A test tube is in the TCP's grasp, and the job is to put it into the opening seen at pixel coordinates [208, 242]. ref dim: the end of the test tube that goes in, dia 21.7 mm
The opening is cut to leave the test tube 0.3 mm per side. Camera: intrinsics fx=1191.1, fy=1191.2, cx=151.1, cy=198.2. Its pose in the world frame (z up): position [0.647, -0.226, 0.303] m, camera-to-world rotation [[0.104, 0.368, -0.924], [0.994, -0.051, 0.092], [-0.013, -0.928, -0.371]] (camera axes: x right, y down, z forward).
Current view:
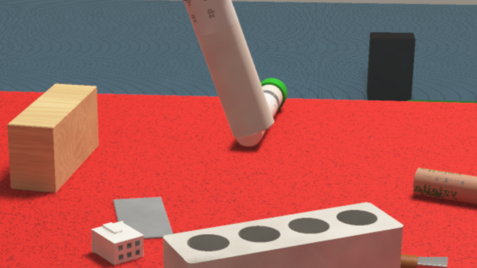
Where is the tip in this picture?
(254, 130)
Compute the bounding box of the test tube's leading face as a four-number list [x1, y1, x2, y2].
[235, 122, 272, 138]
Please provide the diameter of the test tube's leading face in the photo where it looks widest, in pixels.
39
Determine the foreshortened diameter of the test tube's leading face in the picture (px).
8
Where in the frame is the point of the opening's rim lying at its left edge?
(186, 242)
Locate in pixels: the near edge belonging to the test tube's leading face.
(253, 135)
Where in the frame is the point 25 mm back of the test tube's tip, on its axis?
(237, 83)
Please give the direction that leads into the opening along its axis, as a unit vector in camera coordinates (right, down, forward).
[0.01, 0.93, 0.37]
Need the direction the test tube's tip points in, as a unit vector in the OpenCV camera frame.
[0.35, 0.91, 0.24]
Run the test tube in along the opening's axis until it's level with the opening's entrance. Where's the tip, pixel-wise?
(251, 245)
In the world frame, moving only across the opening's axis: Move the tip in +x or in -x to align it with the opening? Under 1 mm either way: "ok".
-x
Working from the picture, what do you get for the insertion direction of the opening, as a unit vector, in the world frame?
[0.00, 0.00, -1.00]
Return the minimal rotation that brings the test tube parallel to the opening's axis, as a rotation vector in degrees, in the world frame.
[-19, 9, 0]
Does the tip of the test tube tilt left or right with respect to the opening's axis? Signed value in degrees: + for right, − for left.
20
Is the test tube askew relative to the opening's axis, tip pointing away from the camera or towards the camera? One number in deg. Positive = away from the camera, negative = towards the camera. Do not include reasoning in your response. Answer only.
-6
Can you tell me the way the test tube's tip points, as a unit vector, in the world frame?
[0.15, 0.33, -0.93]
